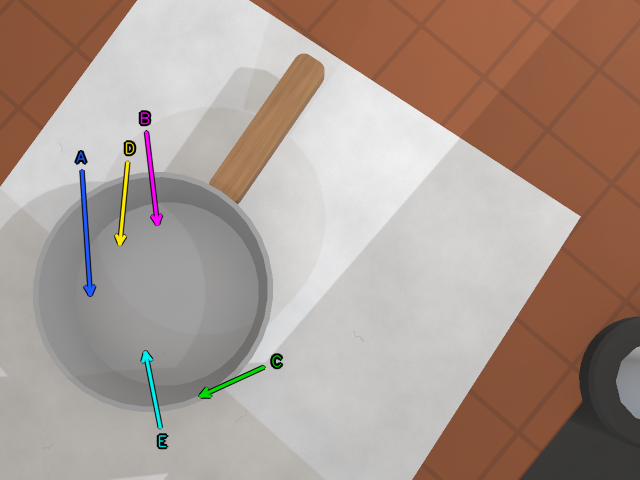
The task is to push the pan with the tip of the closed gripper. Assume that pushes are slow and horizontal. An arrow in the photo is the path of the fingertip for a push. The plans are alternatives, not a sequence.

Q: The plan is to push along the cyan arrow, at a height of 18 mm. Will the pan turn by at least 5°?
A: Yes

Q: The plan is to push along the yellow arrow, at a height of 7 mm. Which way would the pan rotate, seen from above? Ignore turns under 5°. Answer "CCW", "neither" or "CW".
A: CCW

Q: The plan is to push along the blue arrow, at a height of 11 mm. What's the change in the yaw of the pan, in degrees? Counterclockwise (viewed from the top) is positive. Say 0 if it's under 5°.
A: 36
